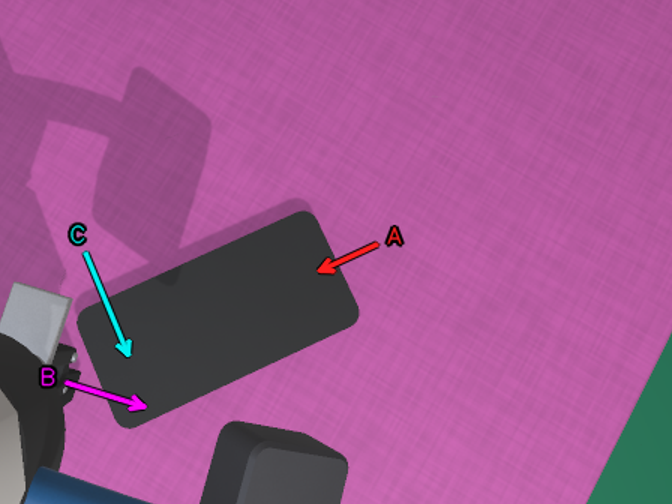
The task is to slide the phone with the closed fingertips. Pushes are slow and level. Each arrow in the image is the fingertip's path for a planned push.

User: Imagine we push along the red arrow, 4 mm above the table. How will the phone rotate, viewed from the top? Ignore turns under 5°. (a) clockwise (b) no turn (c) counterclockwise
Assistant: b

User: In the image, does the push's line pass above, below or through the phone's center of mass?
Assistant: Through it

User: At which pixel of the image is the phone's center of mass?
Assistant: (218, 316)

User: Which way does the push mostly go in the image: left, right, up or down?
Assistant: left

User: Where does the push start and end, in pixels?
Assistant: From (376, 244) to (320, 270)
